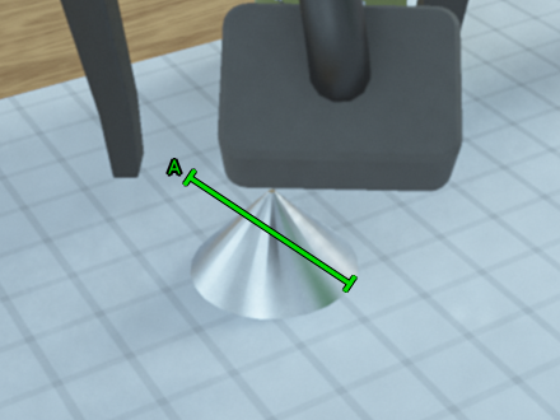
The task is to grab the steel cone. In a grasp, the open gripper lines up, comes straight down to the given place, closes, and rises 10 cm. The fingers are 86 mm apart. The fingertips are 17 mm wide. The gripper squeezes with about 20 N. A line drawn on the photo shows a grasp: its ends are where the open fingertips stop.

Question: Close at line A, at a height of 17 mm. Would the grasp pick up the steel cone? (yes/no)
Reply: no
